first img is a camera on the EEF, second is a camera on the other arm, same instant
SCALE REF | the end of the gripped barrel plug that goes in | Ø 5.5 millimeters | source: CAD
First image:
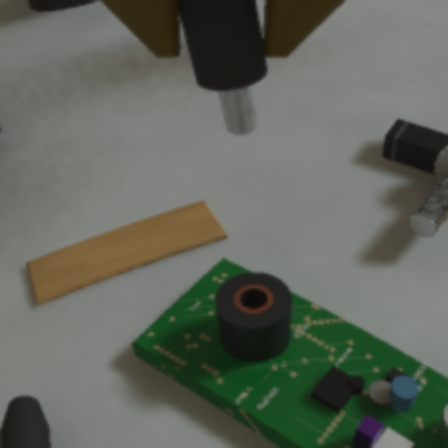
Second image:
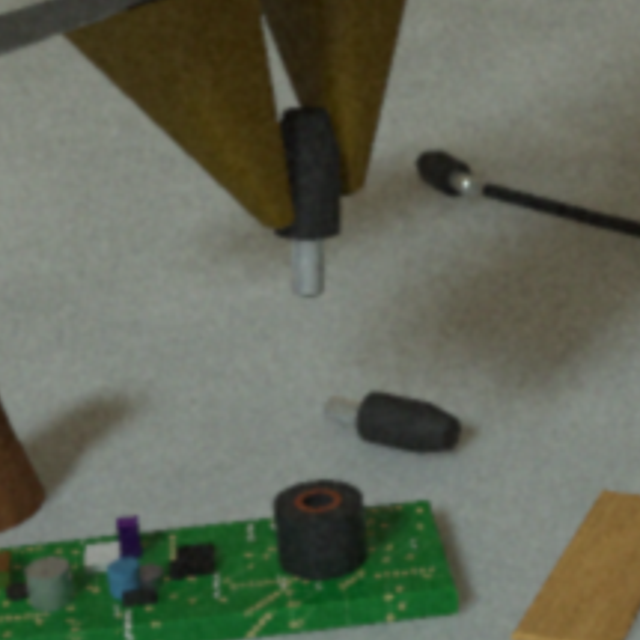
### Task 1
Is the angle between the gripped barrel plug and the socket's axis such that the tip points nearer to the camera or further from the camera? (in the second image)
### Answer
Nearer
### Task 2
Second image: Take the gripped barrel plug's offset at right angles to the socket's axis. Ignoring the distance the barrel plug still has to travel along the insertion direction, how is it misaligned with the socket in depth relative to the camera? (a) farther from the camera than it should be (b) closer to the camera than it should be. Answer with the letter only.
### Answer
b
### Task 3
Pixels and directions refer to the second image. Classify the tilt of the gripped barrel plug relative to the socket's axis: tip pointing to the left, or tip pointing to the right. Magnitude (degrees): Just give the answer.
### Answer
Left, 4°
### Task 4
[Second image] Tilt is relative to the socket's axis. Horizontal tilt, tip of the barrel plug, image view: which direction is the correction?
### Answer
Right
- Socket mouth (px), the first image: [253, 298]
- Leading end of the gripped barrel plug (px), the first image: [242, 130]
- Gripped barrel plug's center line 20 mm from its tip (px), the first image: [221, 25]
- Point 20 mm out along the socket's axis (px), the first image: [249, 228]
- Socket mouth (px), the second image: [318, 500]
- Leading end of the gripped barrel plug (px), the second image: [308, 294]
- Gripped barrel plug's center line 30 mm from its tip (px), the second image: [305, 119]
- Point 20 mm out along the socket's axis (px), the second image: [308, 401]
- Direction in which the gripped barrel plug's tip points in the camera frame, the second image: [0.01, 0.93, 0.36]
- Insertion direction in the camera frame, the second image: [0.07, 0.90, 0.44]
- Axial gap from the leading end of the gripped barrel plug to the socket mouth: 40.6 mm
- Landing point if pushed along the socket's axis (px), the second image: [327, 503]
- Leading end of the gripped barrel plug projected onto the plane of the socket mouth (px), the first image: [252, 291]
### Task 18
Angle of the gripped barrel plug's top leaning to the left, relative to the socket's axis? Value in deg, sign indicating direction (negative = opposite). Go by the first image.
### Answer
6
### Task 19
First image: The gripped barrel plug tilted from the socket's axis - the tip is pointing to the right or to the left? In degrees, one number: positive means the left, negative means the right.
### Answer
-6
